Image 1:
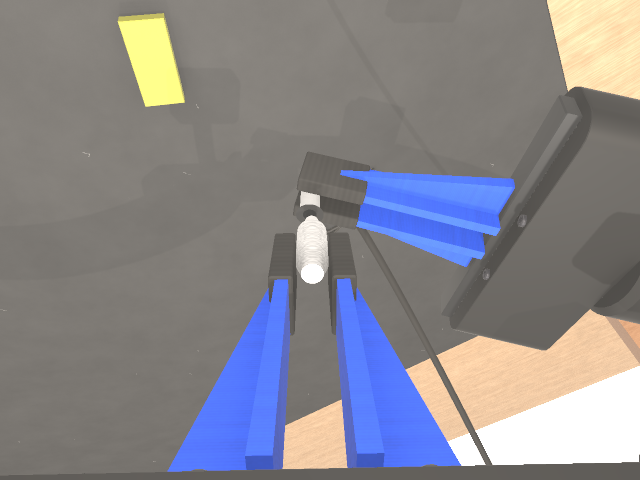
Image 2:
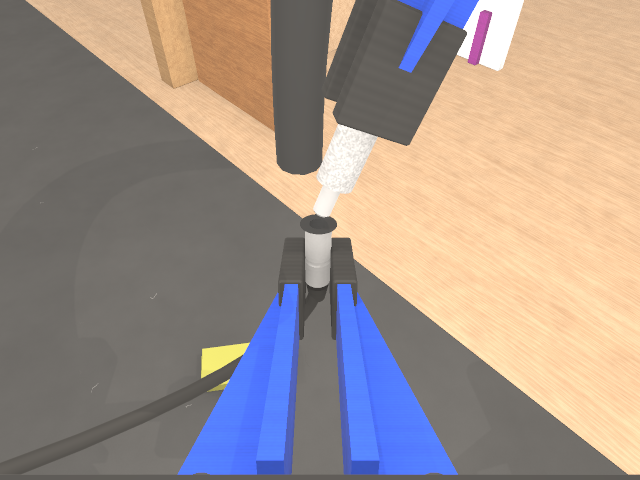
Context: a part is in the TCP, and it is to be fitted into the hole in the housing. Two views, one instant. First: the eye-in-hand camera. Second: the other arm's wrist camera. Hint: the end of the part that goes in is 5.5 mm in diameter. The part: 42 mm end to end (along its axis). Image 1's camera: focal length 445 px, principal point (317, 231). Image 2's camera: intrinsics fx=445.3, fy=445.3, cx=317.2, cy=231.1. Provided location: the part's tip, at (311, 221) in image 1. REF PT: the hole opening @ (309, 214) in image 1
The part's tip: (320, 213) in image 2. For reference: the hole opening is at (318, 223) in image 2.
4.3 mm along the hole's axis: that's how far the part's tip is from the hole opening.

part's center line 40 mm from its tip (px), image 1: (312, 270)
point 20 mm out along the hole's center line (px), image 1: (308, 250)
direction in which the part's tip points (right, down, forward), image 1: [-0.02, -0.42, 0.91]
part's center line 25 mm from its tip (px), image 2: (353, 139)
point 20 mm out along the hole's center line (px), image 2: (319, 164)
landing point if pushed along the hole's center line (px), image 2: (320, 225)
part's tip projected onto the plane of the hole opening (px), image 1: (311, 213)
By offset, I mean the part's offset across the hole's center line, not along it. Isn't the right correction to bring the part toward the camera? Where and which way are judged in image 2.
No
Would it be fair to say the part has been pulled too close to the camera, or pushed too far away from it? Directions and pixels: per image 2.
pulled
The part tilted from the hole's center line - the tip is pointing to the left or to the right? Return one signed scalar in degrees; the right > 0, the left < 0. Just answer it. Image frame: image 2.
-20
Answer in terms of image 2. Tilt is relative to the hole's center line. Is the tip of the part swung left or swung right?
It's swung left.
